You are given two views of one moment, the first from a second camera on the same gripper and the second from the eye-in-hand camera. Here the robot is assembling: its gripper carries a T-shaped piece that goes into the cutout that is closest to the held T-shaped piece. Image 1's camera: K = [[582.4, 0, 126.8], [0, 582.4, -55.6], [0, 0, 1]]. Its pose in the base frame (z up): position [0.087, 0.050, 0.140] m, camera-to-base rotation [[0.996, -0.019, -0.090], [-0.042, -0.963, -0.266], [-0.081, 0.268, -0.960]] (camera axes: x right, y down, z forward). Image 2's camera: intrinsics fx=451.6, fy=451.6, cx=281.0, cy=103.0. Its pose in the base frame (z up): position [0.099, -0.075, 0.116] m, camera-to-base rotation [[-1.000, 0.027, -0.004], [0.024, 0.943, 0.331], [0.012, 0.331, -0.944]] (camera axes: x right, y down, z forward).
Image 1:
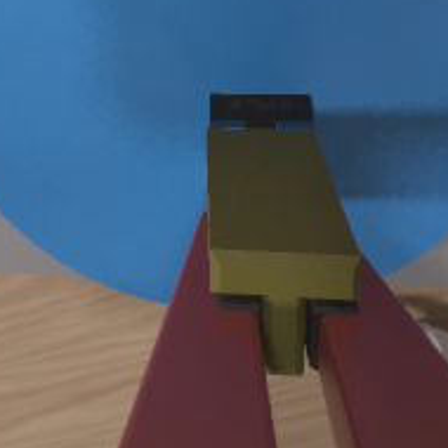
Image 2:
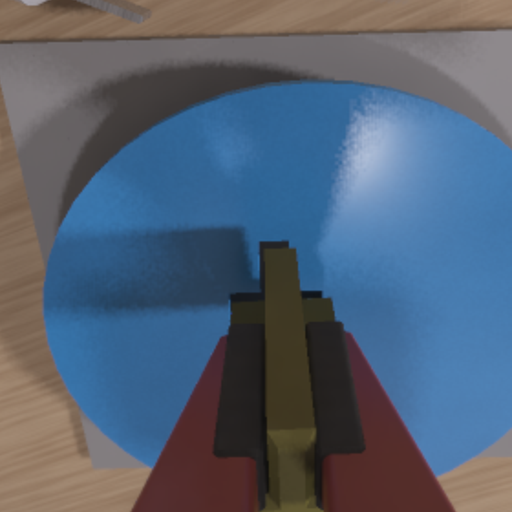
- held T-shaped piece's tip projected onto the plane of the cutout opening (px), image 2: [280, 266]
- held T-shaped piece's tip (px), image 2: [281, 283]
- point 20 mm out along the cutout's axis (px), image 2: [274, 374]
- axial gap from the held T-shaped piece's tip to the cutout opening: 4.6 mm
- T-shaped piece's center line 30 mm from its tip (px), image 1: [282, 310]
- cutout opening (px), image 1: [261, 139]
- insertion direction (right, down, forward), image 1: [0.08, -0.27, 0.96]
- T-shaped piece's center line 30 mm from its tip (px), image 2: [291, 472]
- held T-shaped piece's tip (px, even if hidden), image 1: [257, 172]
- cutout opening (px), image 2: [274, 281]
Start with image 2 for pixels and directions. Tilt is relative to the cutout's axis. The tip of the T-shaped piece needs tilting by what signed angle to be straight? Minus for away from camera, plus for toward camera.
-4°
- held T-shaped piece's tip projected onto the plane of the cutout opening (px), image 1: [254, 155]
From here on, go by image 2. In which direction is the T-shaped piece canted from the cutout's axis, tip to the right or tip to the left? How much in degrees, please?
left, 2 degrees
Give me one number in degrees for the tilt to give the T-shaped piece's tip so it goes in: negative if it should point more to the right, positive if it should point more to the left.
-2°
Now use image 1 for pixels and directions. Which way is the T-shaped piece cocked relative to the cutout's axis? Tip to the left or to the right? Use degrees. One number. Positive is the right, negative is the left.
1
